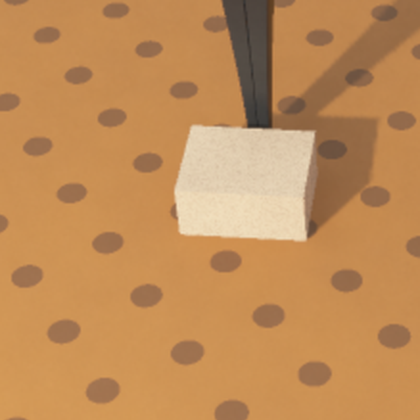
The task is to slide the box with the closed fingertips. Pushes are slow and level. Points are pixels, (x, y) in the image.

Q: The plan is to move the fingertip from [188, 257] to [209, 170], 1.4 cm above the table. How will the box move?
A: It slides, and turns clockwise by about 45° (seen from above).
